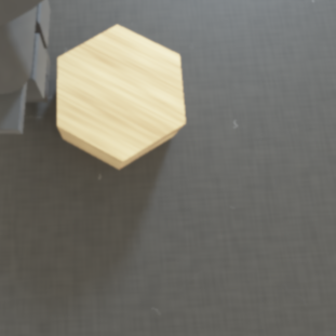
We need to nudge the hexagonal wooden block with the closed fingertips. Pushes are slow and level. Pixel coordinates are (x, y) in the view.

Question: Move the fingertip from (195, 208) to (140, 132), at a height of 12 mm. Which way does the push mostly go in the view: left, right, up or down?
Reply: up

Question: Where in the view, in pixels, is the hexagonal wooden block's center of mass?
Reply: (118, 99)

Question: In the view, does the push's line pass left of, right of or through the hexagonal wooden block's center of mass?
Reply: Through it

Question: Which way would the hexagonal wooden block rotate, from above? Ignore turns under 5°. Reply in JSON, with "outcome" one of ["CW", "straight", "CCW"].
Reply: {"outcome": "straight"}
